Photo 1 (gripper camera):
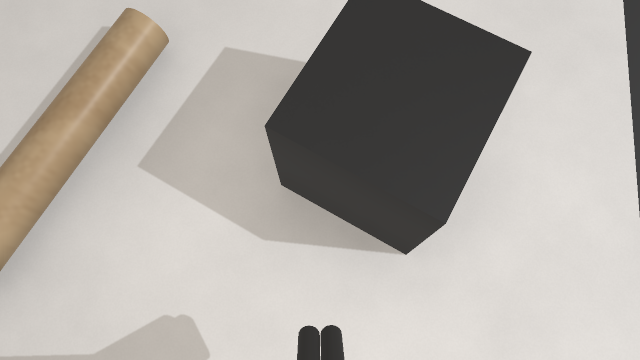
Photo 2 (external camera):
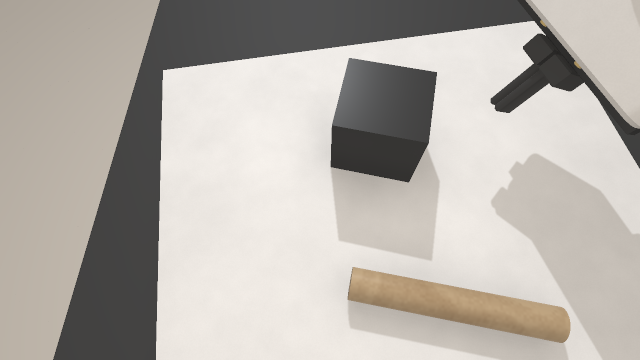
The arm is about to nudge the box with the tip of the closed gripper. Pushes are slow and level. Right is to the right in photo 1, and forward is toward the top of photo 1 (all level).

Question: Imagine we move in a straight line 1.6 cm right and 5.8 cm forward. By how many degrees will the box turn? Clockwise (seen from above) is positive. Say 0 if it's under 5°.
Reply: 0
